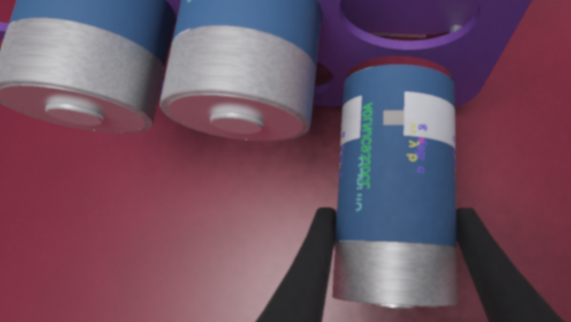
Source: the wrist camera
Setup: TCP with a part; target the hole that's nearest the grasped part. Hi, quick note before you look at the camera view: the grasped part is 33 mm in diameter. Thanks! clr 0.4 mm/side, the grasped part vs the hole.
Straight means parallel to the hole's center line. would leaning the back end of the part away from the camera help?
no
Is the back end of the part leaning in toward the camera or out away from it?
away
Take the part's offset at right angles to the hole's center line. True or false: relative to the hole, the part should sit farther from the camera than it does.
True
